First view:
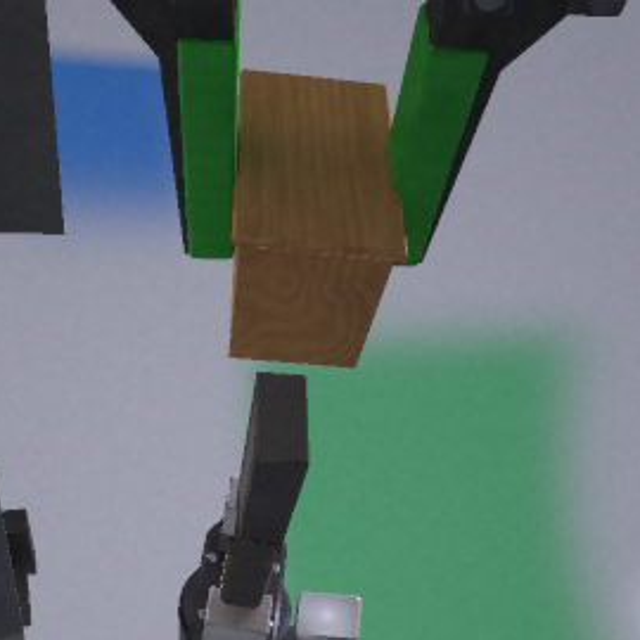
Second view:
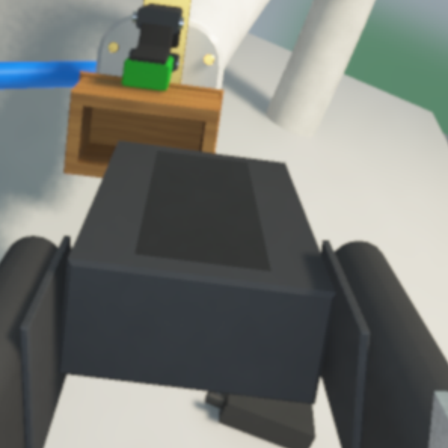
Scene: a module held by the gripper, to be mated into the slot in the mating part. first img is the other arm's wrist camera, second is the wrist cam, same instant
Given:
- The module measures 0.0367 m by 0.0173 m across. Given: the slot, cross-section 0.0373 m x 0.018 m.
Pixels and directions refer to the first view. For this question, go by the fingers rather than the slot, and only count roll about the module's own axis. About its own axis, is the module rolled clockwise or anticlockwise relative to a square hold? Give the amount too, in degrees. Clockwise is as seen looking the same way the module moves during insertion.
Clockwise, 7°
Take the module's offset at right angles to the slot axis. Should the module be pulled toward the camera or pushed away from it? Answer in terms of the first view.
pulled
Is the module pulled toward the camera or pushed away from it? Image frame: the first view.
pushed
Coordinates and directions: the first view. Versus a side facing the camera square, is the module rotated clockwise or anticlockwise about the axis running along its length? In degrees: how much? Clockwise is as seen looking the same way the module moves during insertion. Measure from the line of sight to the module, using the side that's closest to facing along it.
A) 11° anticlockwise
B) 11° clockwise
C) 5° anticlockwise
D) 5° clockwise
B
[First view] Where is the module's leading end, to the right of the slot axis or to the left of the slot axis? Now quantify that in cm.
Right, 0.50 cm
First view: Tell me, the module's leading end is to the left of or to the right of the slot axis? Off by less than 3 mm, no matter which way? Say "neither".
Right
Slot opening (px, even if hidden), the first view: [291, 285]
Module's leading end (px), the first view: [282, 415]
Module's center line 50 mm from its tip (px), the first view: [263, 494]
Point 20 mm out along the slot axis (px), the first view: [278, 351]
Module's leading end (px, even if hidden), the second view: [197, 188]
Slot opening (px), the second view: [141, 142]
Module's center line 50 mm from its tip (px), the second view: [195, 282]
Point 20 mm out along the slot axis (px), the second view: [135, 159]
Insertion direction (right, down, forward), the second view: [0.00, -0.24, 0.97]
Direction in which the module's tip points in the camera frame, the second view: [0.00, -0.24, 0.97]
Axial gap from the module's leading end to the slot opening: 6.51 cm
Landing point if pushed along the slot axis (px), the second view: [198, 124]
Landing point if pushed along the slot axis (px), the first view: [324, 237]
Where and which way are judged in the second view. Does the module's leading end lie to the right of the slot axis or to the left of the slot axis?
Right
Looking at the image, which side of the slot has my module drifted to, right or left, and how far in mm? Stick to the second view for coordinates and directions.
Right, 17.3 mm
